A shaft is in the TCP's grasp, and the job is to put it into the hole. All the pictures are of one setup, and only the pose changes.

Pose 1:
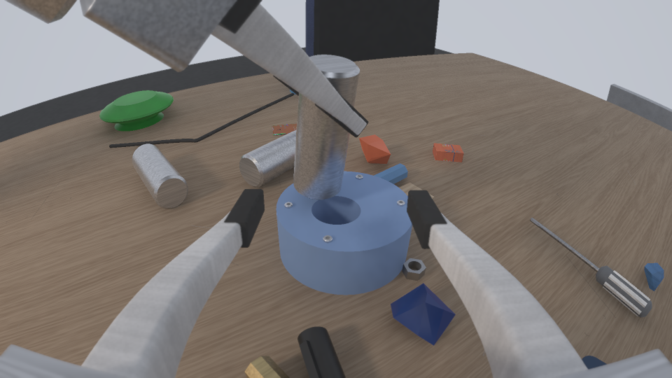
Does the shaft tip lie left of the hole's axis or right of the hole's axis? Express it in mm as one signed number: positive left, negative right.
11.9
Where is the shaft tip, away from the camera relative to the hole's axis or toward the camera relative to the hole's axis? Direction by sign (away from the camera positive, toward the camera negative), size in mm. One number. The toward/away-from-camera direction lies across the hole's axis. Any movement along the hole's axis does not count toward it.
11.8
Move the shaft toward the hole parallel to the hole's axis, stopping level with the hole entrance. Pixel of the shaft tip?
x=317, y=198
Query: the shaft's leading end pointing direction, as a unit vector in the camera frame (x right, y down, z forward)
[-0.11, 0.76, 0.63]
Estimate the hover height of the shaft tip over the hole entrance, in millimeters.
9.5 mm

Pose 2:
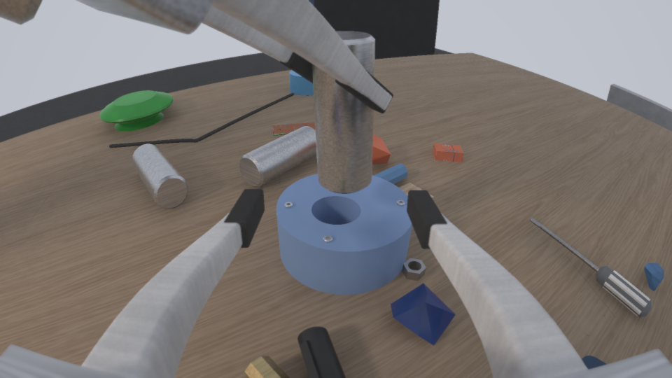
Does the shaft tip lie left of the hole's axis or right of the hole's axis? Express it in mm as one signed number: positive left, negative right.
-4.5
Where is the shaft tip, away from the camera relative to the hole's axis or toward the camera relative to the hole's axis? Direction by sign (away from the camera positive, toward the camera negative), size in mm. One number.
-6.6
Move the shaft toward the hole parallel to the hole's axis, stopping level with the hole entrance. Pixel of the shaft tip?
x=343, y=216
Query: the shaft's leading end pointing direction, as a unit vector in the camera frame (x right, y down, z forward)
[0.02, 0.83, 0.55]
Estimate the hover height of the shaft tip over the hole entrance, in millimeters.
24.8 mm

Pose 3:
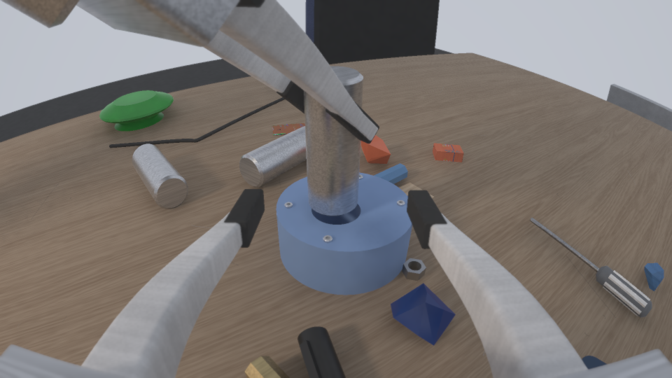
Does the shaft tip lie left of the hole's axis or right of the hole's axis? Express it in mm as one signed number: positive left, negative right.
2.0
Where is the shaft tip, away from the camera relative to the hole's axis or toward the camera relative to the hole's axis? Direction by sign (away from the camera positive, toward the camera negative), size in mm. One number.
0.9
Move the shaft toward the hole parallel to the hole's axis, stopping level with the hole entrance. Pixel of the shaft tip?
x=333, y=208
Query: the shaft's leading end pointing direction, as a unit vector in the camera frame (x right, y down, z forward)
[-0.01, 0.82, 0.57]
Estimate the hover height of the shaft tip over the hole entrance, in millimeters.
4.5 mm

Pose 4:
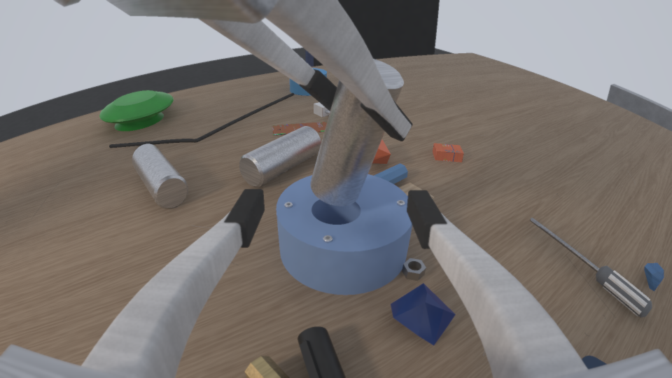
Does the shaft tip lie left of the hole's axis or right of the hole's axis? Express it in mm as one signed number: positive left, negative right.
1.5
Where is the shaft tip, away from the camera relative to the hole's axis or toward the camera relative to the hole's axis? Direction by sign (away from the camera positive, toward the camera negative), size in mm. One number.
2.3
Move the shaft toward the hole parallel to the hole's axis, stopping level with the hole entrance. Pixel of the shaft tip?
x=333, y=207
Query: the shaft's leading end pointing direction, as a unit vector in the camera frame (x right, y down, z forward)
[-0.24, 0.71, 0.66]
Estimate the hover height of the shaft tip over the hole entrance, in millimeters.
12.7 mm

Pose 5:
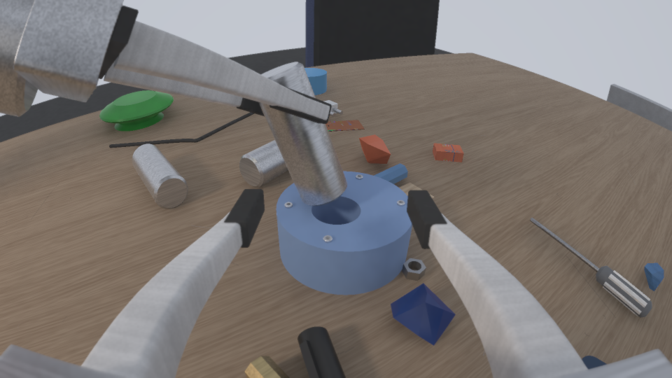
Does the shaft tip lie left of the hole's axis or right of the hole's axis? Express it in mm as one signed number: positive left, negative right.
6.9
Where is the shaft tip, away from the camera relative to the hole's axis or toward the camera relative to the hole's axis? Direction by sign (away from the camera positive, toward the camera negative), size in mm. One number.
7.4
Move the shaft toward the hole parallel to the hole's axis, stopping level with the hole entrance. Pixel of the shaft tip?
x=325, y=202
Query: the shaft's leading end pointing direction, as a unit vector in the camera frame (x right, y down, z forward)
[0.32, 0.82, 0.47]
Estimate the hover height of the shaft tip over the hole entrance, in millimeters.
6.9 mm

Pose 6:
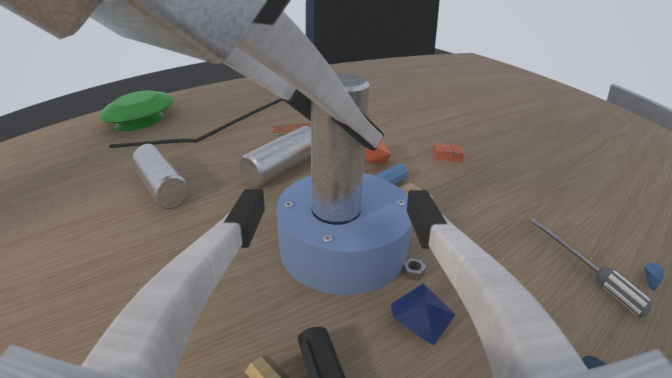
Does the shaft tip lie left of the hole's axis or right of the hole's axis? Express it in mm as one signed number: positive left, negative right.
0.0
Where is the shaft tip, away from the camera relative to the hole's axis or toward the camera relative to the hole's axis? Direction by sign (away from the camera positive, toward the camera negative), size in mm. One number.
0.0
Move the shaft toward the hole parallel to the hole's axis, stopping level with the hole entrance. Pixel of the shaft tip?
x=336, y=209
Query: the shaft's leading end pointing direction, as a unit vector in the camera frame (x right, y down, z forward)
[-0.02, 0.84, 0.53]
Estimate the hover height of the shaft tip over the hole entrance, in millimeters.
0.2 mm

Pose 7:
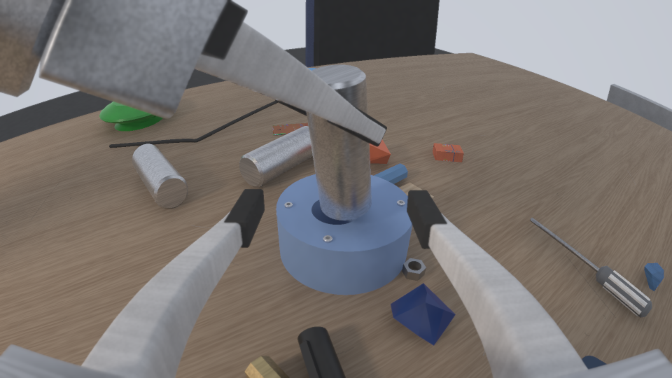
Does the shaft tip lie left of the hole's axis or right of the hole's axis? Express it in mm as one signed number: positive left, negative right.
-5.9
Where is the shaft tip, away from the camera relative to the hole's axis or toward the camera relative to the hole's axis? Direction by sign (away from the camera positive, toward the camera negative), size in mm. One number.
-6.4
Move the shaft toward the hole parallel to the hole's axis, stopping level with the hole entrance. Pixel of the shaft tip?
x=345, y=216
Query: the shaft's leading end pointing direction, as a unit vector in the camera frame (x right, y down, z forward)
[0.09, 0.79, 0.61]
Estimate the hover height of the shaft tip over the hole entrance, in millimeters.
7.9 mm
